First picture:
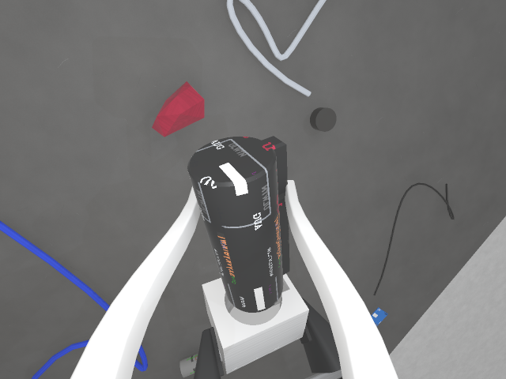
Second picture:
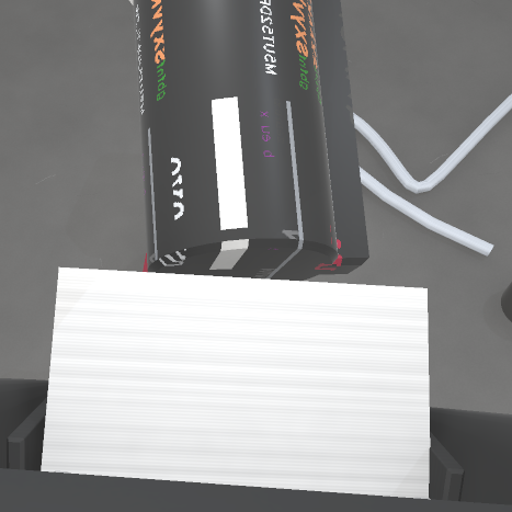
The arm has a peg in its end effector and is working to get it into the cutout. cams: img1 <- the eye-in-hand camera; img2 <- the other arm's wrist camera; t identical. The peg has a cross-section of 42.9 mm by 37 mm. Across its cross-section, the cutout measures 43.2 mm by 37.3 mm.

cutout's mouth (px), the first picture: (253, 296)
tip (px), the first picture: (254, 285)
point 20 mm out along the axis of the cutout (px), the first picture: (253, 277)
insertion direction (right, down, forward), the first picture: [0.00, 0.81, 0.59]
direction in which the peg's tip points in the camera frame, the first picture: [0.10, 0.77, 0.63]
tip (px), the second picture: (242, 272)
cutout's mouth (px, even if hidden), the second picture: (232, 306)
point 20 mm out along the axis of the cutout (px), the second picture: (236, 205)
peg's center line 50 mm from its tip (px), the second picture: (224, 39)
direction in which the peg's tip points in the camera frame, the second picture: [0.07, 0.99, -0.15]
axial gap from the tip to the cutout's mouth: 7.3 mm
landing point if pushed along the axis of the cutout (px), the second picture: (241, 309)
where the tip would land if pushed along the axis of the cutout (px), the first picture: (254, 291)
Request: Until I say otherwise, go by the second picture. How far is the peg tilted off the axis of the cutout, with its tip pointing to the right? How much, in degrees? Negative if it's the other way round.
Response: 6
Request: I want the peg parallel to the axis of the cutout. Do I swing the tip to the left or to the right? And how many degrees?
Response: left, 6°
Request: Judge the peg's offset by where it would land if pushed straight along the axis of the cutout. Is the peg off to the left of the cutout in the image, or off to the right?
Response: It's off to the right.
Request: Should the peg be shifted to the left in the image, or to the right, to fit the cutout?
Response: It should be shifted to the left.
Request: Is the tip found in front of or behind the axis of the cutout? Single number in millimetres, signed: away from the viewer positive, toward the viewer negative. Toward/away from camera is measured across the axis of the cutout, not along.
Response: 3.0
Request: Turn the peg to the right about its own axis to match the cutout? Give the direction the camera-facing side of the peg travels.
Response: no
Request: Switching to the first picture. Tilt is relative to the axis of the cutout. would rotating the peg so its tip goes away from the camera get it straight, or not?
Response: no
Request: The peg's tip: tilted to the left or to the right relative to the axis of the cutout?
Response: right
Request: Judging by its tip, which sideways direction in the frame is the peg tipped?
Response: Right
